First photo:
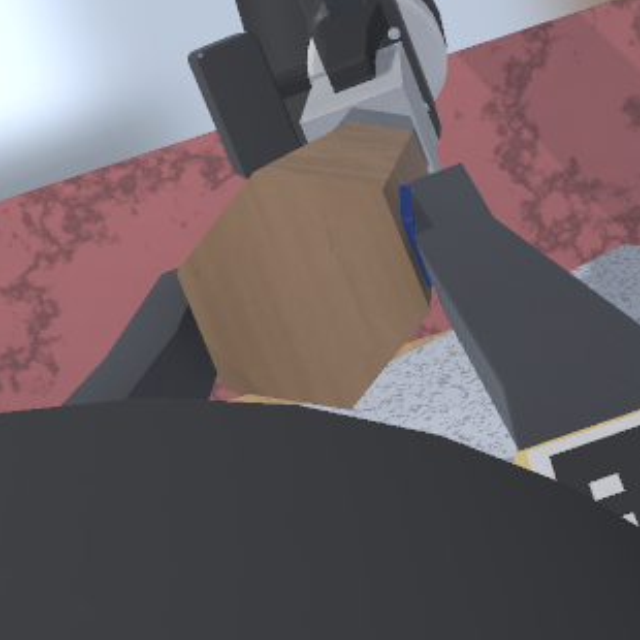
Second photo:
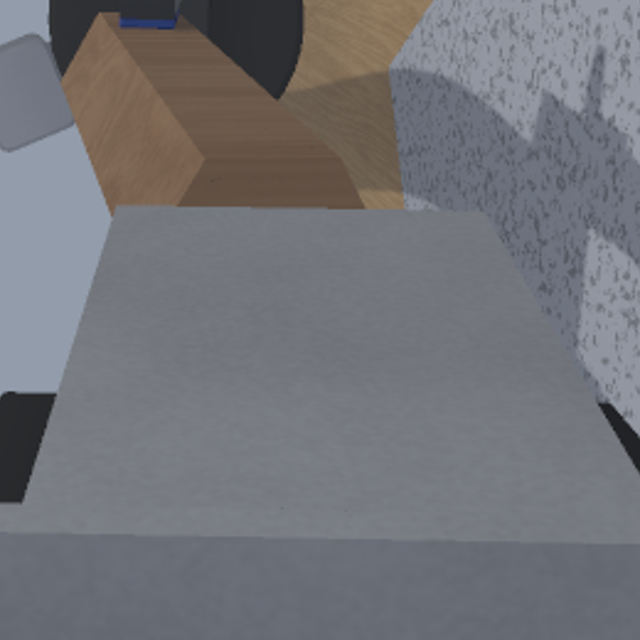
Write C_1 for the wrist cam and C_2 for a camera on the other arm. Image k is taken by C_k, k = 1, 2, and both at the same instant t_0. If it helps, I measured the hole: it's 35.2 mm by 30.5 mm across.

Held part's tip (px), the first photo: (372, 181)
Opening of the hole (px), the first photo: (373, 160)
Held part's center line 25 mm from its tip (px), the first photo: (365, 192)
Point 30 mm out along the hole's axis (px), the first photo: (372, 190)
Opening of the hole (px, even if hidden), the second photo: (293, 354)
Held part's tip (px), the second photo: (267, 273)
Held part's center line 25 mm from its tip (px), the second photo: (230, 218)
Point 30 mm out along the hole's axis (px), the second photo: (285, 264)
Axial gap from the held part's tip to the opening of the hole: 29 mm
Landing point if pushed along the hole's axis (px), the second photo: (272, 361)
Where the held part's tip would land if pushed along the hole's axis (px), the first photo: (373, 152)

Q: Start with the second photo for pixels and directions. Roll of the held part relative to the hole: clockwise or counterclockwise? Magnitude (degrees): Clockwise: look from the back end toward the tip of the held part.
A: 1 degree counterclockwise

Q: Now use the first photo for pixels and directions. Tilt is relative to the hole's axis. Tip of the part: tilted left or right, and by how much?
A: Right by 4°
